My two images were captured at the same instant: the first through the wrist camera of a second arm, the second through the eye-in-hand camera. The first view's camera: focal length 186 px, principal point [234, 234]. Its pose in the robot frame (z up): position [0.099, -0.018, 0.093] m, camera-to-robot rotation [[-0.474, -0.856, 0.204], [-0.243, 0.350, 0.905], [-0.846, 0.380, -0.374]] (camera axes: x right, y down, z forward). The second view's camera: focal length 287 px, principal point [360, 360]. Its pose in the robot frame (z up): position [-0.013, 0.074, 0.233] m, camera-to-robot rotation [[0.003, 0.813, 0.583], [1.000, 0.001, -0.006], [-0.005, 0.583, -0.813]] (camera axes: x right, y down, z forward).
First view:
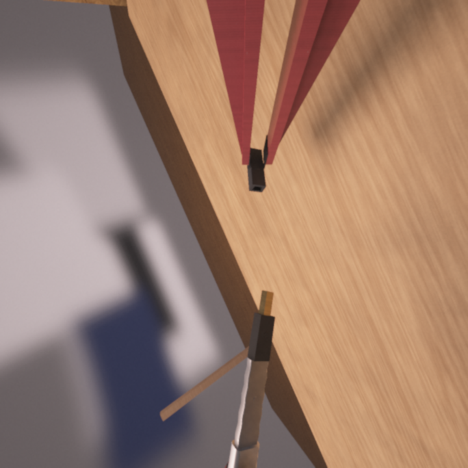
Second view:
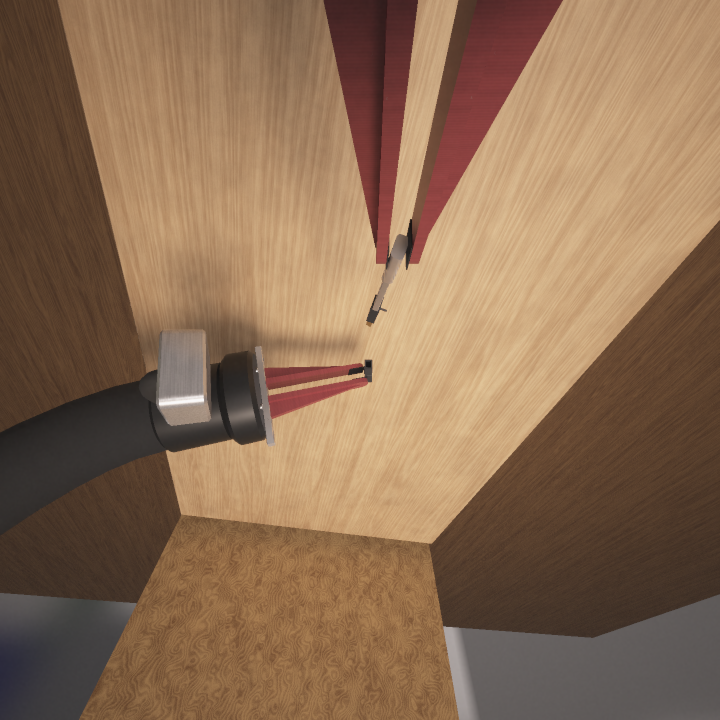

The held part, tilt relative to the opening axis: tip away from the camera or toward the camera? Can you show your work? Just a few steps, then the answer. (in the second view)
Tip at [369, 322]
50 mm back along its center line: [383, 288]
If it were straight, that would be at [370, 271]
The difference has a component of 14.3 px toward the camera
At about 1.38 px/mm, that's 14.3 / 1.38 = 10.4 mm
Its rear end leans asin(10.4 / 50) = 12° that way, so its tip points away from the camera
Final answer: Away
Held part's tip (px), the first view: [268, 291]
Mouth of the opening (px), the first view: [257, 188]
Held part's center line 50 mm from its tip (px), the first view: [252, 400]
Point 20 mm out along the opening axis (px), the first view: [260, 215]
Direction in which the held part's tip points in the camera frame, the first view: [0.20, -0.94, 0.28]
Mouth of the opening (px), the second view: [368, 364]
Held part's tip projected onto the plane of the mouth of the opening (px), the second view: [368, 364]
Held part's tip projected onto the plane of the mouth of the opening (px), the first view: [257, 188]
